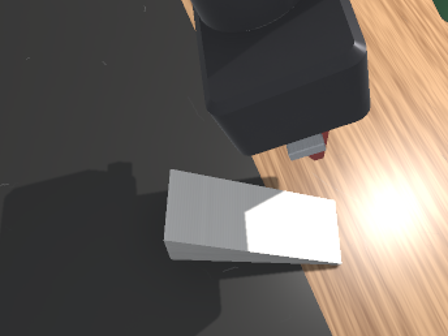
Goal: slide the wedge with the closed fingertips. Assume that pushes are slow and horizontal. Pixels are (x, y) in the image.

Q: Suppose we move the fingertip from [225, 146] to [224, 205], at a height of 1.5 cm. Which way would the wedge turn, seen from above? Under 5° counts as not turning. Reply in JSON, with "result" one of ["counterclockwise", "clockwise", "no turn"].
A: {"result": "counterclockwise"}
